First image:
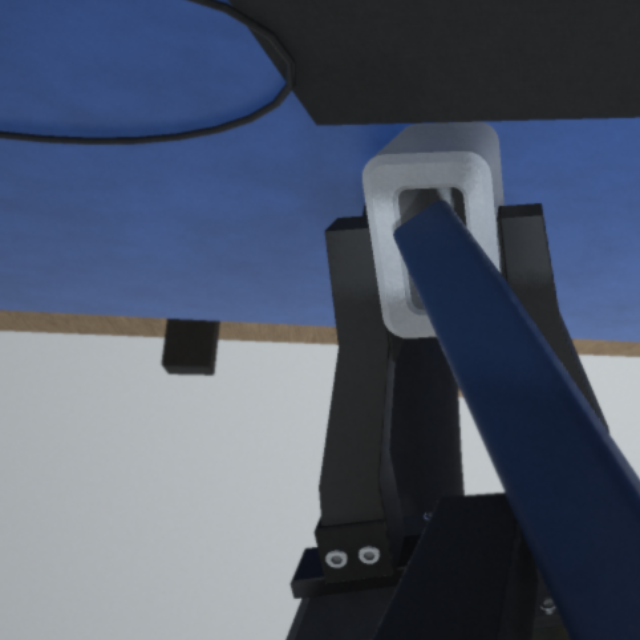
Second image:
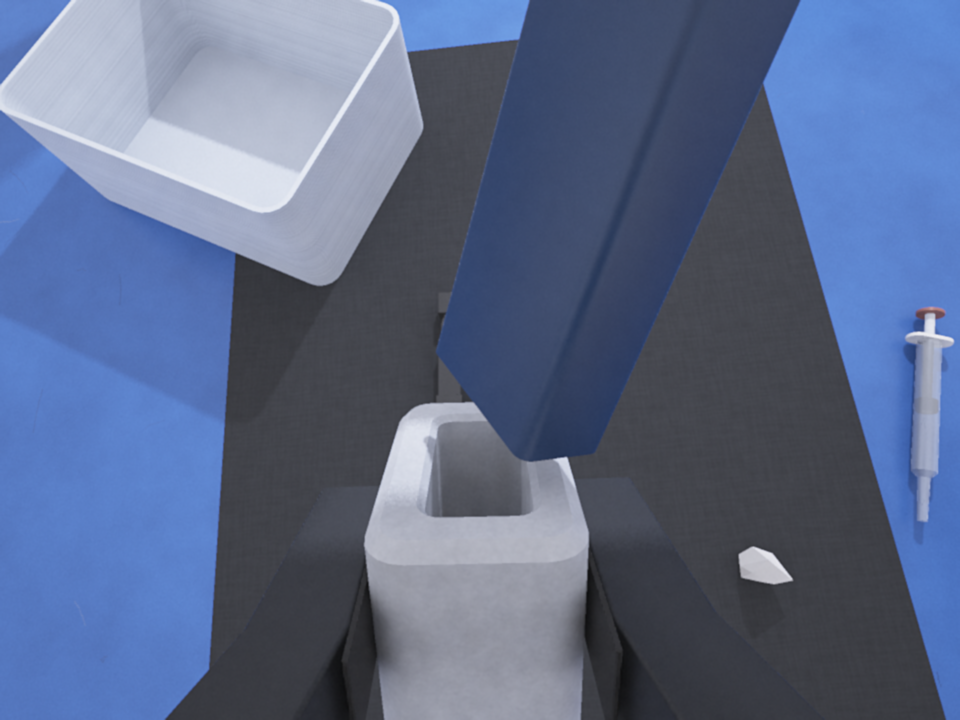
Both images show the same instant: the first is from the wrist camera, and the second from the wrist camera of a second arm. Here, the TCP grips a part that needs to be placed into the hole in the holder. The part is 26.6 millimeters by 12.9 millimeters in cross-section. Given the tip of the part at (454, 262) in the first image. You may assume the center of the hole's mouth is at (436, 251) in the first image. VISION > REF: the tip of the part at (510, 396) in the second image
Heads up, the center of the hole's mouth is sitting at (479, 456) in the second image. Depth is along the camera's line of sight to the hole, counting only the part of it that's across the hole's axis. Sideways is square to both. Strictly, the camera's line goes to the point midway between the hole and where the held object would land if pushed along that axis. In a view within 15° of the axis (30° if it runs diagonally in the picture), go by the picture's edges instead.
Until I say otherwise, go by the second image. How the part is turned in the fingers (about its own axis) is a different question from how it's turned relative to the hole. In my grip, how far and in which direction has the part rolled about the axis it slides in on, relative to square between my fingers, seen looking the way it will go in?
24.8° counterclockwise

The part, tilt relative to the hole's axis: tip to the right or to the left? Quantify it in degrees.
left, 16.8°

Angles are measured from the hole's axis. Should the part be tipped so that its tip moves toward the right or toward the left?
Its tip should move toward the right.

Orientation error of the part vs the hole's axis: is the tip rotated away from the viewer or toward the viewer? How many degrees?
away, 8.2°

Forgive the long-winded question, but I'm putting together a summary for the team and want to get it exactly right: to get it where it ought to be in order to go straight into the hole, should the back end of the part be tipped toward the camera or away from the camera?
Away

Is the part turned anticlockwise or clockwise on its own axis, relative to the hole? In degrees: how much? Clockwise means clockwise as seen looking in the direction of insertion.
anticlockwise, 28.6°

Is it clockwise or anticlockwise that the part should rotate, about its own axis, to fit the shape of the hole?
clockwise
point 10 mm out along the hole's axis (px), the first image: (431, 265)
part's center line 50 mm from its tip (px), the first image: (526, 390)
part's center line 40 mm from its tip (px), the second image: (616, 90)
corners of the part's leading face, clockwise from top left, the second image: (432, 347), (503, 347), (601, 452), (519, 463)
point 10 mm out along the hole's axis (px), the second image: (477, 392)
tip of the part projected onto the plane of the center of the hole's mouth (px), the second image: (510, 455)
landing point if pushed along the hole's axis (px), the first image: (457, 250)

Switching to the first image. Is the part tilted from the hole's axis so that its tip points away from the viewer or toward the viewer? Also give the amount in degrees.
toward, 0.9°

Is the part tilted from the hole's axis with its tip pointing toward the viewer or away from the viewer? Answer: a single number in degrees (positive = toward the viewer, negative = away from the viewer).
0.9

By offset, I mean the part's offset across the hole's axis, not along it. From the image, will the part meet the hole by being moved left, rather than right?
Yes

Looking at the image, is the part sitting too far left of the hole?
No
